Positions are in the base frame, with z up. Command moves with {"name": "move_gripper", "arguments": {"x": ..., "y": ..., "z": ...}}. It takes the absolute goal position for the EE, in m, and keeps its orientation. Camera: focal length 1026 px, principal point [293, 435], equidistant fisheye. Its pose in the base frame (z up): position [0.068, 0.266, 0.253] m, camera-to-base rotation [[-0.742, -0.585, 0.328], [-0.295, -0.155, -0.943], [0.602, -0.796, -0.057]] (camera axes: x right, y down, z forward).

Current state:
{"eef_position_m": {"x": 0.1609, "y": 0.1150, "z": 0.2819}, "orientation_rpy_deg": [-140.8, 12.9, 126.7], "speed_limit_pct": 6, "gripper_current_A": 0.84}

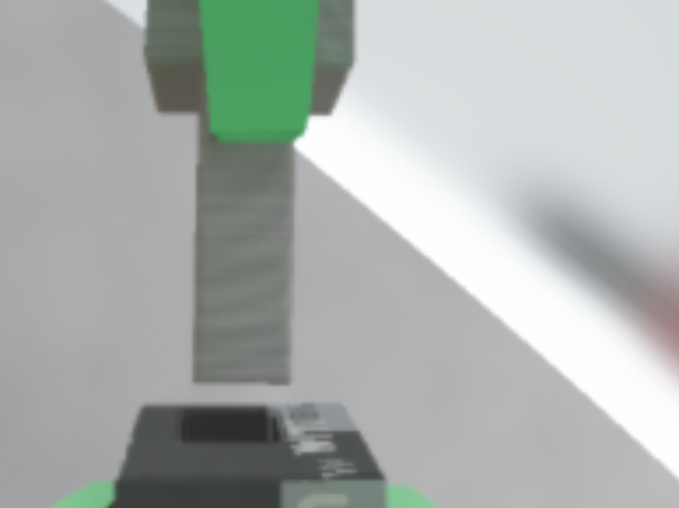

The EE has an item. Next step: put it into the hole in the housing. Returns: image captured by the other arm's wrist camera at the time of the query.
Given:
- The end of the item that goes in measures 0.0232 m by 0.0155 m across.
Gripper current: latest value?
0.84 A
